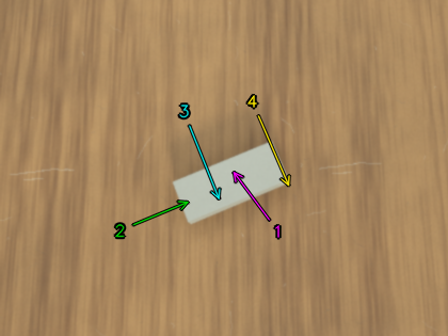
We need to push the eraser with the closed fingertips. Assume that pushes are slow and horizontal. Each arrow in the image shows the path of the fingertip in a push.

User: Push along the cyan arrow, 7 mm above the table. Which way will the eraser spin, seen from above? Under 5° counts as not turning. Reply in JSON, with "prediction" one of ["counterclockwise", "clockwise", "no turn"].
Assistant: {"prediction": "counterclockwise"}
